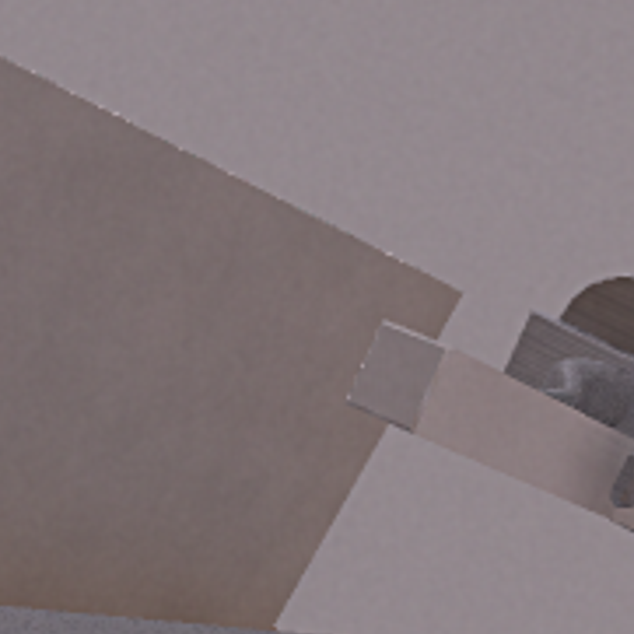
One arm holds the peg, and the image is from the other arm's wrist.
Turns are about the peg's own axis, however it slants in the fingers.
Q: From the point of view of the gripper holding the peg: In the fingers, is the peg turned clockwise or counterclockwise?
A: Clockwise
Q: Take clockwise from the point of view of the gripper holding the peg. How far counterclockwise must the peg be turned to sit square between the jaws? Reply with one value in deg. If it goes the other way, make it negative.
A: +4.1
